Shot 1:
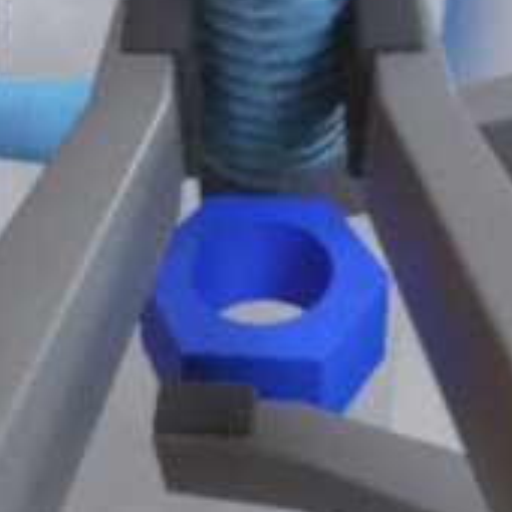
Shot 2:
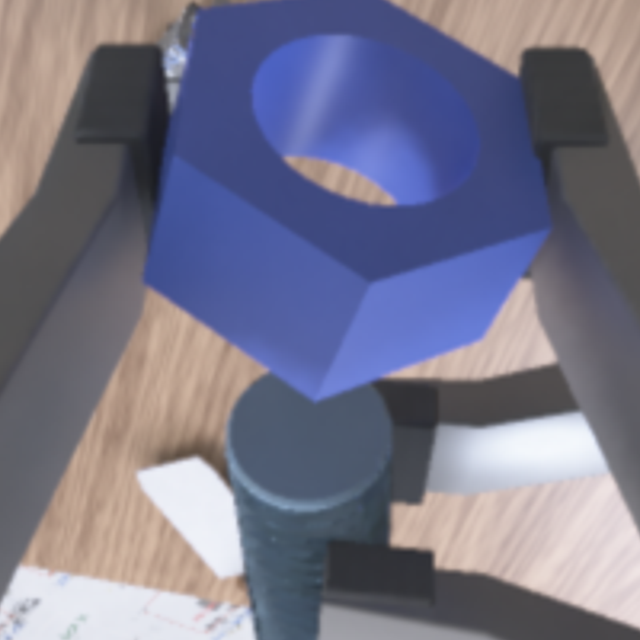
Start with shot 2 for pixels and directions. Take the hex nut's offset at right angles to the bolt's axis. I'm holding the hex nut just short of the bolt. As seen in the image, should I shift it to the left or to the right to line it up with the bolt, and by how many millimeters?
To the left, 2.7 mm

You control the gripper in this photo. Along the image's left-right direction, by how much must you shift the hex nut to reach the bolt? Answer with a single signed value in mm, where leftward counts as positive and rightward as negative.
+2.7 mm

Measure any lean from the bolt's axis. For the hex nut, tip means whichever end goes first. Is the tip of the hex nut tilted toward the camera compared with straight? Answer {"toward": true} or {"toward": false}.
{"toward": false}

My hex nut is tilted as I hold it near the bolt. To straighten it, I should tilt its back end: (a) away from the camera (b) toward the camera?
a

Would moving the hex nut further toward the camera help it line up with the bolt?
Yes

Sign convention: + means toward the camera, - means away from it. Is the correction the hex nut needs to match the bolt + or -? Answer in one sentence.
The correction is +.

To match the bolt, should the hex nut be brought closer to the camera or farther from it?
Closer

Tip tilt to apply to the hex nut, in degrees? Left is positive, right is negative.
-16.5°

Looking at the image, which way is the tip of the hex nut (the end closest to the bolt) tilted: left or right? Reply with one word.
left
